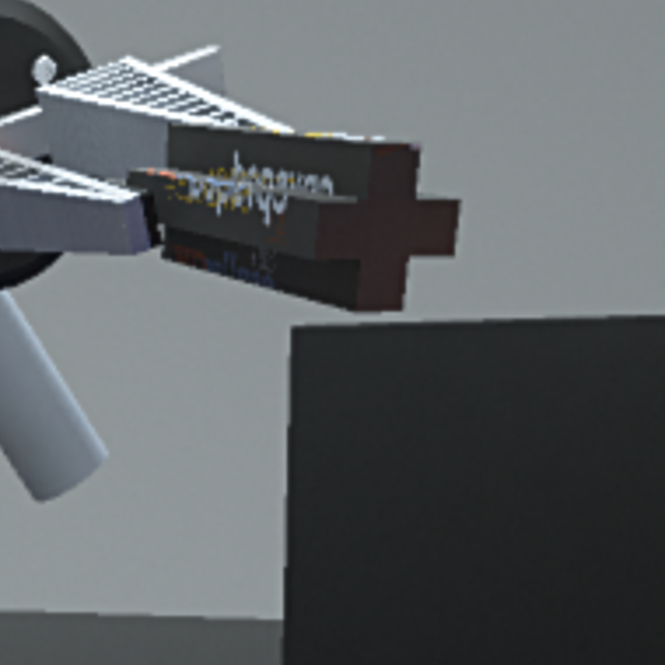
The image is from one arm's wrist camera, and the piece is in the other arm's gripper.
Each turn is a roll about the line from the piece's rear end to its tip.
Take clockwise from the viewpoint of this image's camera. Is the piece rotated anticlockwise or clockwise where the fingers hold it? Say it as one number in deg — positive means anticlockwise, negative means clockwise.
-16
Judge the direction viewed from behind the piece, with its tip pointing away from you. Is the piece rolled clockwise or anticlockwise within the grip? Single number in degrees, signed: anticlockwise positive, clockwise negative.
+16
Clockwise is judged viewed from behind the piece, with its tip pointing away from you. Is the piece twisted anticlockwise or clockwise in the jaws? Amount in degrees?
Anticlockwise, 16 deg
